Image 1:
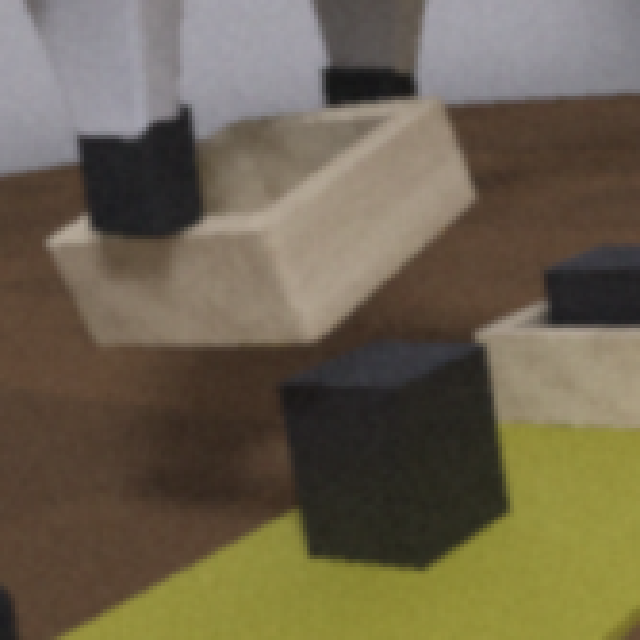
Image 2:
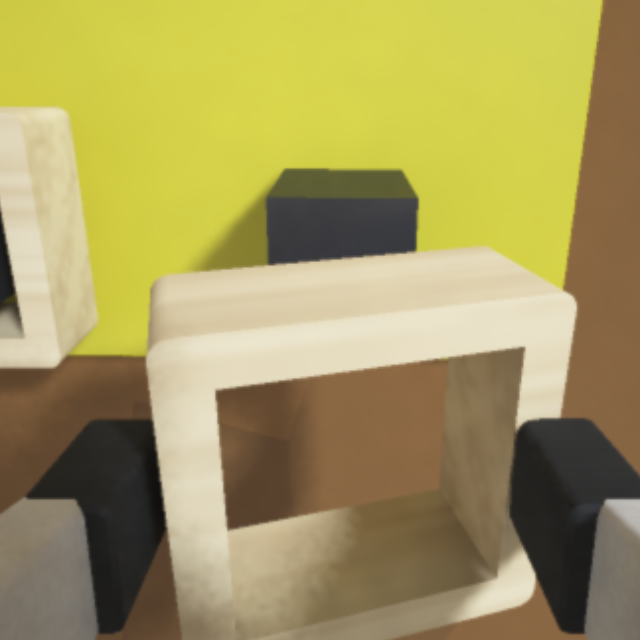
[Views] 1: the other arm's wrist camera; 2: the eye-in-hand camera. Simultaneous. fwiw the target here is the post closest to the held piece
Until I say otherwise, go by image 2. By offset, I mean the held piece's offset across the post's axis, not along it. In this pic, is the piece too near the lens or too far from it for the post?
Too far
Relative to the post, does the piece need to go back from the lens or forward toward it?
Forward toward the lens, 16.1 mm.
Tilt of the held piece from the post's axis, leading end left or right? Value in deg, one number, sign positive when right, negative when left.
-16
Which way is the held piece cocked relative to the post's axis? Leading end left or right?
left
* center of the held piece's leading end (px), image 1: (292, 269)
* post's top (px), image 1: (383, 362)
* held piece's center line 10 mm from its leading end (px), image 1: (268, 213)
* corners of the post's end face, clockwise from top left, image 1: (276, 382), (373, 341), (486, 343), (395, 387)
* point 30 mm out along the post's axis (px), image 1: (352, 170)
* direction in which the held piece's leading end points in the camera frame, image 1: [0.26, 0.88, 0.41]
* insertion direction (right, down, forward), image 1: [0.12, 0.98, 0.18]
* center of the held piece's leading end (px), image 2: (335, 412)
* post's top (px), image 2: (341, 270)
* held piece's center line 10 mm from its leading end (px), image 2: (356, 456)
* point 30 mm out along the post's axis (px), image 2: (339, 359)
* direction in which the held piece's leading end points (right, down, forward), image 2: [-0.27, -0.34, 0.90]
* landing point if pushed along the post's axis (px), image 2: (337, 363)
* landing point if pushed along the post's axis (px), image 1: (308, 359)
